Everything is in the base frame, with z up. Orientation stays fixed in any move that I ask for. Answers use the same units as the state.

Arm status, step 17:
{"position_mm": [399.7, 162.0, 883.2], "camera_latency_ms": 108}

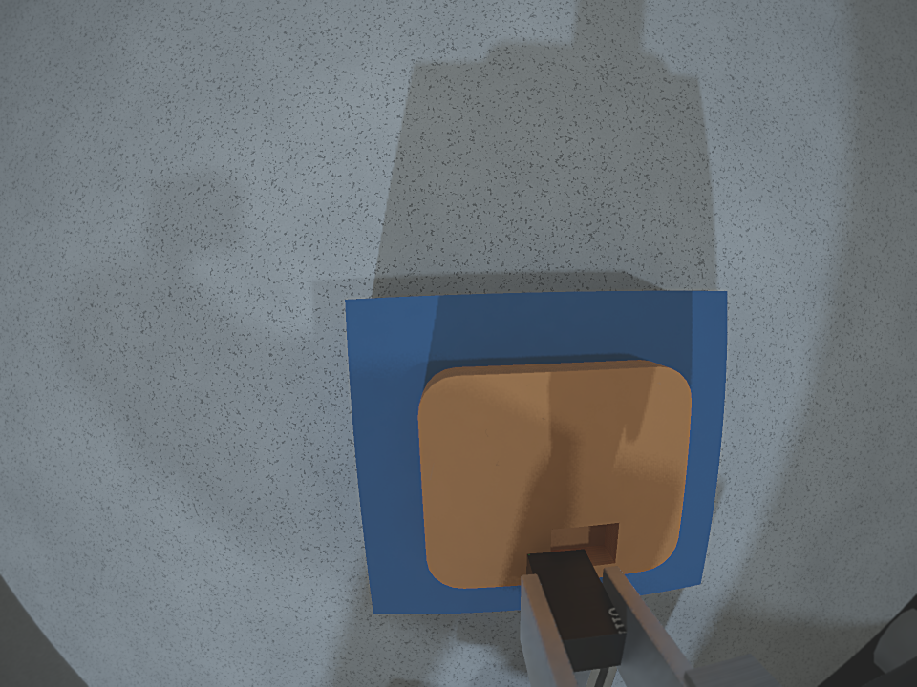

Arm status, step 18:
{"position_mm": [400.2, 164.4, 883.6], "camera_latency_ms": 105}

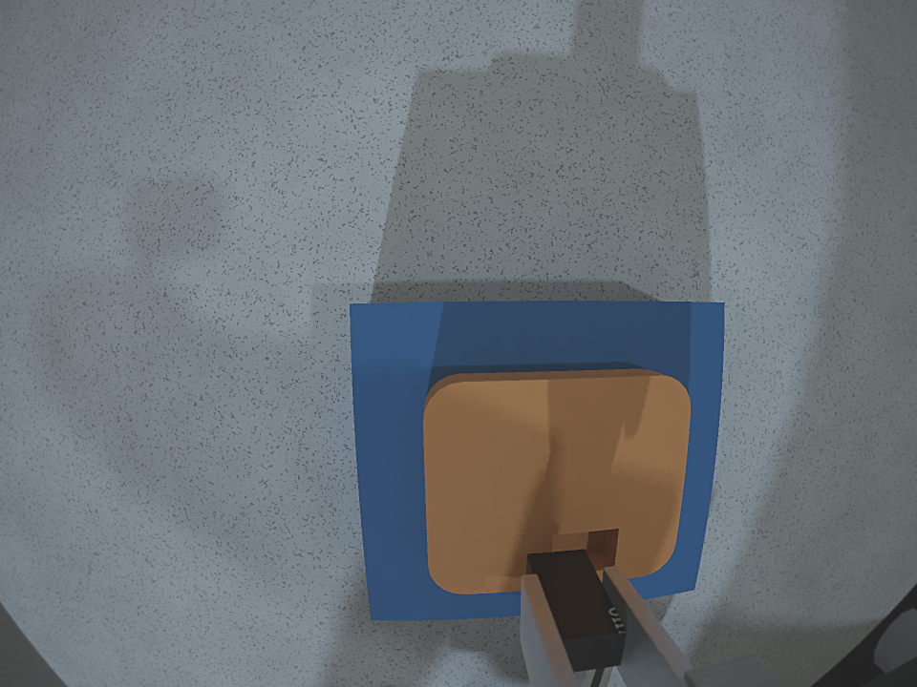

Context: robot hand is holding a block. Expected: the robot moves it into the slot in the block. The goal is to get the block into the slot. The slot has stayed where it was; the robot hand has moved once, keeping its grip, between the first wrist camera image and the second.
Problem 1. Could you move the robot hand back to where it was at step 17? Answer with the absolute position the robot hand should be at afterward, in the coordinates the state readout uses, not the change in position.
[399.7, 162.0, 883.2]
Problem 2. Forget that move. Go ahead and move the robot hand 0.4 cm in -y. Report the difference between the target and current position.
[0.0, -4.0, 0.0]
